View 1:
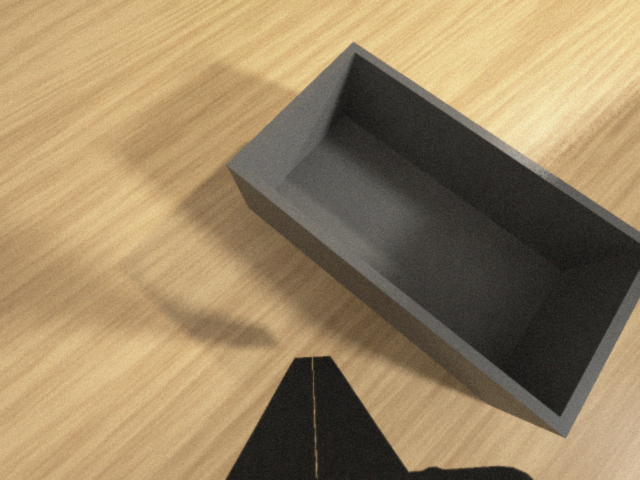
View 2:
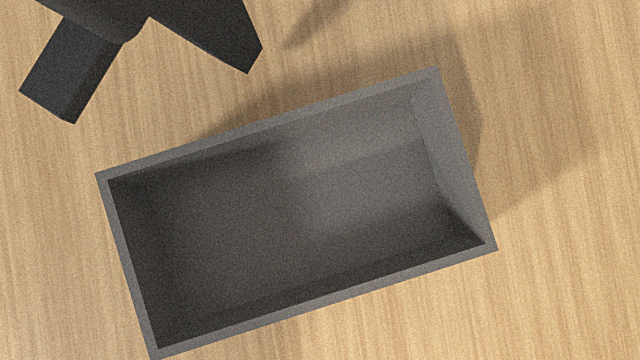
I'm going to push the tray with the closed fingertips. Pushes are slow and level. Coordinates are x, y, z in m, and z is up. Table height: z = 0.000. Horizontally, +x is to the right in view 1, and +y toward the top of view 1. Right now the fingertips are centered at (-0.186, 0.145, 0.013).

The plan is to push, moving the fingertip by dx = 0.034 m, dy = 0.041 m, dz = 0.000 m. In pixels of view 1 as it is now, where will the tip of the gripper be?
(390, 264)

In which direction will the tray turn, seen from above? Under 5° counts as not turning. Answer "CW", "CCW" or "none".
none
